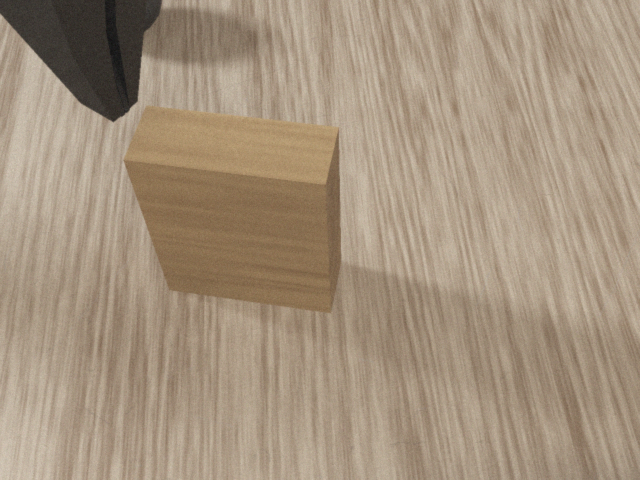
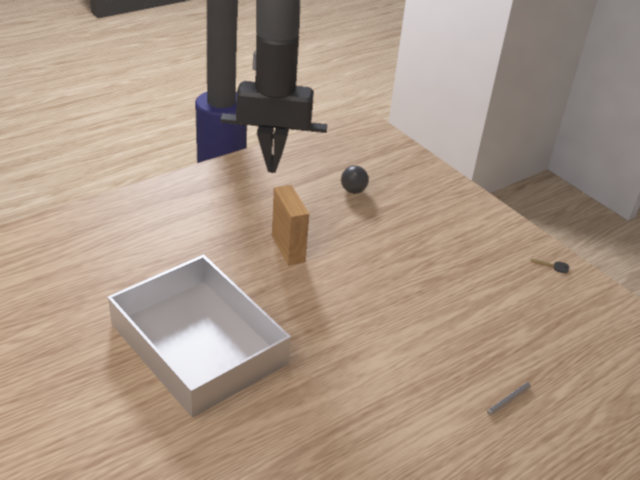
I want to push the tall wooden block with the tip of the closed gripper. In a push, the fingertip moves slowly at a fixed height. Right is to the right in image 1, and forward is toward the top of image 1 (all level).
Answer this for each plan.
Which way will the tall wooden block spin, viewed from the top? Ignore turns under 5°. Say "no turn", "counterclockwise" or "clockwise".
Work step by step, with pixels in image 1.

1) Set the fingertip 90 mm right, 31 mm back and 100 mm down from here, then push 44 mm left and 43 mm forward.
Center of mass: [245, 216]
Path: [403, 351] to [287, 258]
Looking along the push, its line passes 9 mm right of the center of mass.
Pushing on the right turns it counterclockwise.
Answer: counterclockwise
